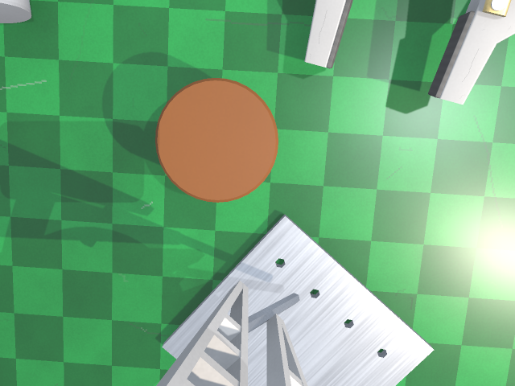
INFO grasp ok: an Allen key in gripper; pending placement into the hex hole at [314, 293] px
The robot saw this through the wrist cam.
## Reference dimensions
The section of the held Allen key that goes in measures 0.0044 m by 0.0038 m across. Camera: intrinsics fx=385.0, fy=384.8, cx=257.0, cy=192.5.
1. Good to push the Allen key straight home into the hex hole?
No. Tilt the Allen key's tail end 18° to the right and 18° further from the camera, pivoting on its tip. Turn it 4° anticlockwise, as seen from its tail end. Shift the Allen key 8.7 mm to the right and 5.5 mm further from the camera. Then push it straight in.
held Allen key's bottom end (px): [295, 298]
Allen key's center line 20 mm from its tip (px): [278, 307]
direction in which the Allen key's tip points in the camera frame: [0.40, 0.07, 0.91]
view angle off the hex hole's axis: 24°
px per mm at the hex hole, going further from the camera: 2.1
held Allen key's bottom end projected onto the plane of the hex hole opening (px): [293, 286]
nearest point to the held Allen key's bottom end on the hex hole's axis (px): [318, 306]
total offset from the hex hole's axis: 10.3 mm
